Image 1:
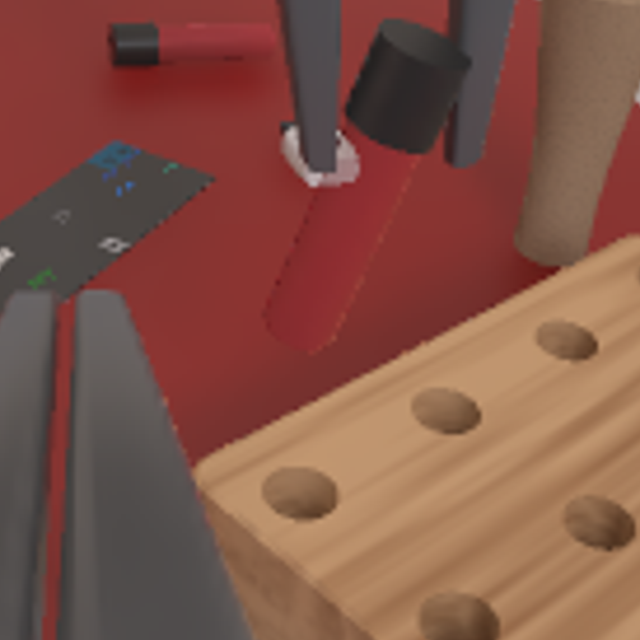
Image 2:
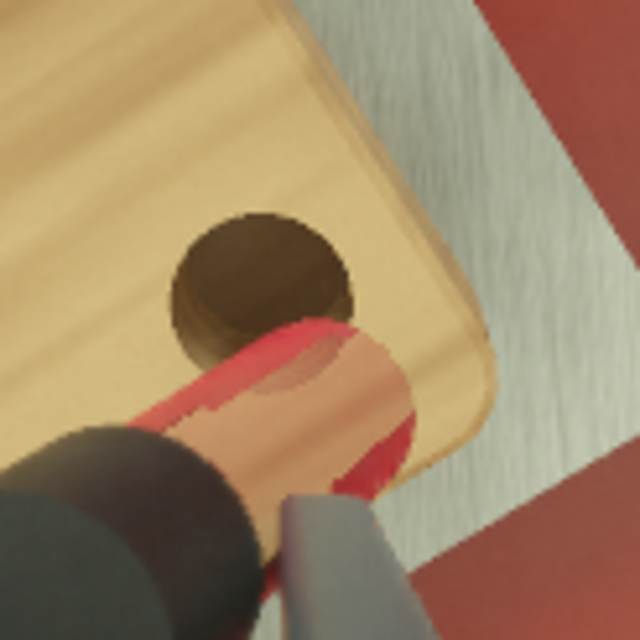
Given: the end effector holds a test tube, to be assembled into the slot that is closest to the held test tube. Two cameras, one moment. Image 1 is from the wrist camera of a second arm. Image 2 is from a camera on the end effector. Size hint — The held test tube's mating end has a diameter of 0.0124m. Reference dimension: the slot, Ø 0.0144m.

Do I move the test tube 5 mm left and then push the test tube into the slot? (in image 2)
No. Swing the test tube's tail end 14.7° right, pivoting on its tip. Then make that move, and guide it straight in.
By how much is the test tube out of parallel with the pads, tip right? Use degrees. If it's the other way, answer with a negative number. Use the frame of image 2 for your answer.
17.6
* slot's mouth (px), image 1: (300, 492)
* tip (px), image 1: (296, 329)
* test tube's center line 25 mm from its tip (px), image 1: (353, 205)
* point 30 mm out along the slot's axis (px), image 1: (321, 362)
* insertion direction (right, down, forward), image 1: [-0.03, 0.81, 0.59]
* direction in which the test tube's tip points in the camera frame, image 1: [-0.29, 0.78, 0.56]
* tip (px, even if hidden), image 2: (325, 412)
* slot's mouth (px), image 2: (261, 304)
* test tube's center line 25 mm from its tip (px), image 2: (210, 501)
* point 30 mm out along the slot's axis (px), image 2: (249, 385)
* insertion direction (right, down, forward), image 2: [0.05, -0.27, 0.96]
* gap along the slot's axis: 37 mm
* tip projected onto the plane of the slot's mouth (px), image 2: (326, 307)
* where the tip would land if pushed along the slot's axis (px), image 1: (272, 493)
